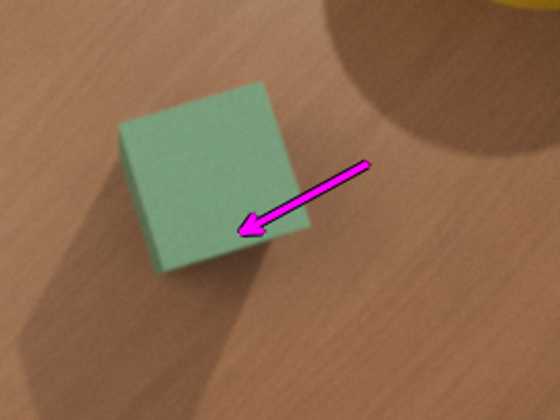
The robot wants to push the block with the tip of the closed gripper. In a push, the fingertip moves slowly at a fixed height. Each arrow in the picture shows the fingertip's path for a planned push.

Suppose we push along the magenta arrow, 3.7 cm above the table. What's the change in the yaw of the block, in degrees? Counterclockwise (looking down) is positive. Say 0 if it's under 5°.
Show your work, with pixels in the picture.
The push goes from [366, 164] to [243, 231].
In the picture, it goes mostly left.
The center of mass is at [203, 187]. Projected to the push's height, it's at [207, 182].
The push's line passes below the center of mass.
Pushing left, below the center of mass, turns it clockwise.
Answer: -26
